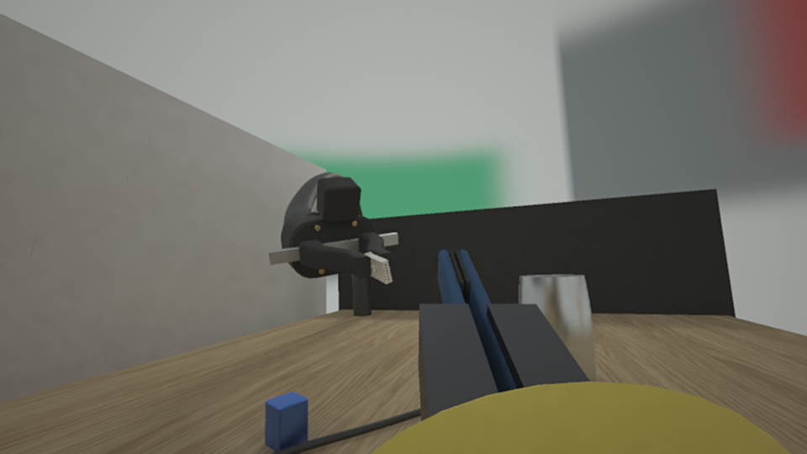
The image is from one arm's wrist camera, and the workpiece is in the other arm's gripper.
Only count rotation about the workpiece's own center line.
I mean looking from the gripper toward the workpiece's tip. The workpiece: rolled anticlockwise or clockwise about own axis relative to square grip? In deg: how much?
Clockwise, 9 deg

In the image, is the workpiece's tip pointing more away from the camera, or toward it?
Toward

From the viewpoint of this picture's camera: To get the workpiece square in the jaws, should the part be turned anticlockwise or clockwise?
Clockwise
